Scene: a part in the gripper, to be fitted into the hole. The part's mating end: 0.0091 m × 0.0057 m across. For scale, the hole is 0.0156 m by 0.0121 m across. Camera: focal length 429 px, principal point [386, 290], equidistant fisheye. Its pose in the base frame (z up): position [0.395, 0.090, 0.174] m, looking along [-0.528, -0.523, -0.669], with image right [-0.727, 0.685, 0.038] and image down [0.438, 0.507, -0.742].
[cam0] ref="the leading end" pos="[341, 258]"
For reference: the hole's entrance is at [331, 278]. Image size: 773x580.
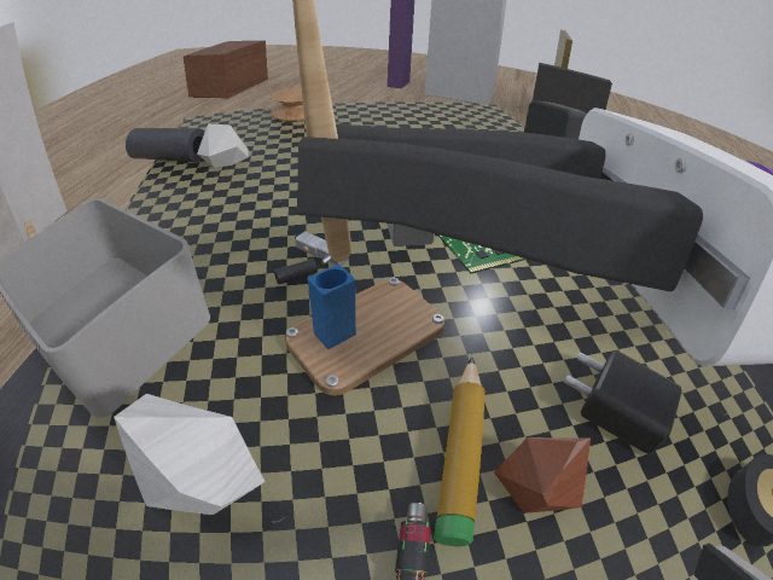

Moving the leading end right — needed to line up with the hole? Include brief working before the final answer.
Leading end at [341, 258], hole at [331, 278]
Gap along the axis ≈ 27.3 mm
Pushed straight in, it lands at [343, 308]
Its miss has a component of 10.5 px right
Scale that way ≈ 2.24 px/mm
Offset = 10.5 / 2.24 = 4.7 mm
Final answer: No
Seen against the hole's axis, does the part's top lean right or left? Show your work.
Leading end at [341, 258]
50 mm back along its center line: [324, 152]
If it were straight, that would be at [338, 136]
The difference has a component of 14.2 px left
At about 3.19 px/mm, that's 14.2 / 3.19 = 4.5 mm
Its top leans asin(4.5 / 50) = 5° that way, so its leading end points right
Final answer: Left
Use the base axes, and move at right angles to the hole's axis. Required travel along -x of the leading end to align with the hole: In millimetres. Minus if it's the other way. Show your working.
Move right ≈ -4.7 mm, along [-0.81, 0.59, 0.00]
Move to the far side ≈ 20.0 mm, along [-0.59, -0.81, 0.00]
x: -4.7 × -0.81 + 20.0 × -0.59 = -8.0 mm
Final answer: 8.0
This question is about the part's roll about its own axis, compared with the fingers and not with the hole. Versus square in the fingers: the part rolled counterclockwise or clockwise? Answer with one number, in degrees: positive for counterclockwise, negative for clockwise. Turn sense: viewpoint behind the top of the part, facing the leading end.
14
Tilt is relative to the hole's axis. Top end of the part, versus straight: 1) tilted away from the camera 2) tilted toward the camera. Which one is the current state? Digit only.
2
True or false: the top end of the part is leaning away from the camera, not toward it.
False
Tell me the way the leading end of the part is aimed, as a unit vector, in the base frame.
[-0.19, -0.11, -0.98]
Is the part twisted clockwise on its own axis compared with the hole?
Yes
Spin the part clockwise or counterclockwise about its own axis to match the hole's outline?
Counterclockwise
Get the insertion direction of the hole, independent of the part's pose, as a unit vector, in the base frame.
[0.00, 0.00, -1.00]
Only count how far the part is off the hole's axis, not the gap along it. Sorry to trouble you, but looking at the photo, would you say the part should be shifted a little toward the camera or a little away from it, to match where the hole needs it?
away
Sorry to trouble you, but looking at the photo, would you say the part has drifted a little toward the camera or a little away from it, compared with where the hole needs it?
toward
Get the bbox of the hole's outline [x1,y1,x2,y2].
[315, 269, 347, 288]
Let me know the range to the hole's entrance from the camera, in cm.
19.9 cm
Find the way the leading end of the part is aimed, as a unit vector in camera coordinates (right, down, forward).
[0.03, 0.58, 0.81]
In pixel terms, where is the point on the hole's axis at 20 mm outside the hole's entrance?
[329, 243]
